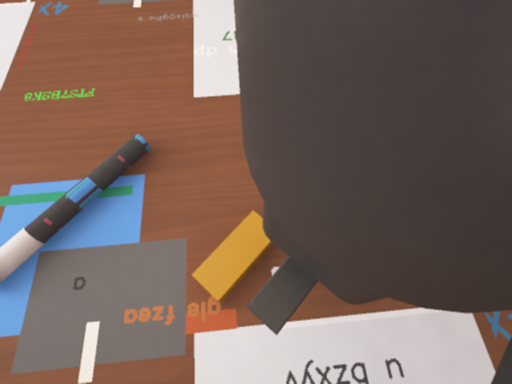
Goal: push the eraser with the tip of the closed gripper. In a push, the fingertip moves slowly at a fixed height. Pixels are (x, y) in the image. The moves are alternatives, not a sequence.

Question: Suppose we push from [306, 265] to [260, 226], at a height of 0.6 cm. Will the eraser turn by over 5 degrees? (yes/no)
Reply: yes

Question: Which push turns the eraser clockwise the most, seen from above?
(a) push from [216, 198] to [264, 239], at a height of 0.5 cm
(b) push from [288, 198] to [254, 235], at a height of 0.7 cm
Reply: (a)

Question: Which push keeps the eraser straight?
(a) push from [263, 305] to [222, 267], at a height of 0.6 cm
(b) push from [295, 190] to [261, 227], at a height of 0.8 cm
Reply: (b)

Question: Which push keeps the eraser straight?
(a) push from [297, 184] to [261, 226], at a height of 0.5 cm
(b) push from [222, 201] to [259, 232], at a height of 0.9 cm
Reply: (a)
